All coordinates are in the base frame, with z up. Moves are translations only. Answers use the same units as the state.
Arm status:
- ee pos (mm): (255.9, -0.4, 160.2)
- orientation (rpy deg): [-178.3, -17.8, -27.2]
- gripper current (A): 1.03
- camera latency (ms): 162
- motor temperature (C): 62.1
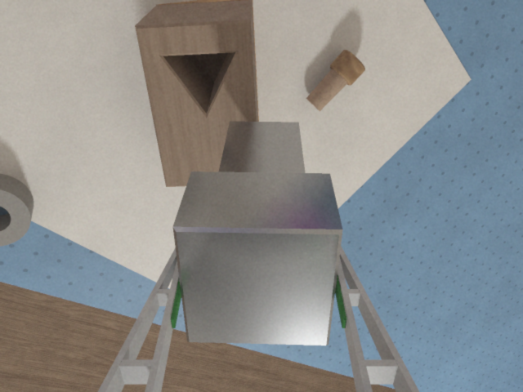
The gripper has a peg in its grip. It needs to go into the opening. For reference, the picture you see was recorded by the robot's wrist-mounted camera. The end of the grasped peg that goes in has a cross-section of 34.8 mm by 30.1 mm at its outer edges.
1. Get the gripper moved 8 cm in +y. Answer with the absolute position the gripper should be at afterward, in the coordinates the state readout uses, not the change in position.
(255.9, 79.6, 160.2)
